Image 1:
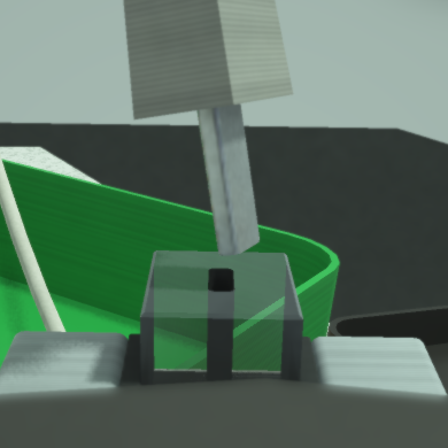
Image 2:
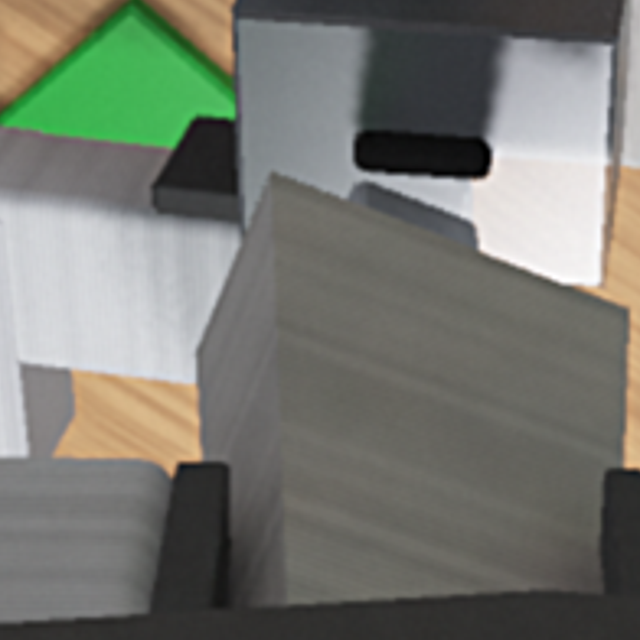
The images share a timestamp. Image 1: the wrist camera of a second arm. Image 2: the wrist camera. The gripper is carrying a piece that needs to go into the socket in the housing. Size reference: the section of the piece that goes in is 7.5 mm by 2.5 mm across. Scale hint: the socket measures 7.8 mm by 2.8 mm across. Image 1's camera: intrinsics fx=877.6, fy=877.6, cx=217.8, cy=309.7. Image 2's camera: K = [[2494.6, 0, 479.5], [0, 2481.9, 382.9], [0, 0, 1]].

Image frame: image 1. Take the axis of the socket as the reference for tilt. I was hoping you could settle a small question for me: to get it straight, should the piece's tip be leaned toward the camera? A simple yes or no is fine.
No

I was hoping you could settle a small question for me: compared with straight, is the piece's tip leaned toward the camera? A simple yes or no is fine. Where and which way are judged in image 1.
Yes

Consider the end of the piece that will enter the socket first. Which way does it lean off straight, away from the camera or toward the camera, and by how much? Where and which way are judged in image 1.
Toward the camera, 8°

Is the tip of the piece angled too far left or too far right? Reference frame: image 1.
Too far right

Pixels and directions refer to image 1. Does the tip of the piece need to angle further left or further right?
Further left

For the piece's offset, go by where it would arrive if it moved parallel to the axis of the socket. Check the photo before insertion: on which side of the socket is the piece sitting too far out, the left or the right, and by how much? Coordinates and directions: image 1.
The right, 1.9 mm

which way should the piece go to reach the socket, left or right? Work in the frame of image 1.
left

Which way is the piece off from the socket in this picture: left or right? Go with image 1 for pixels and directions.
right
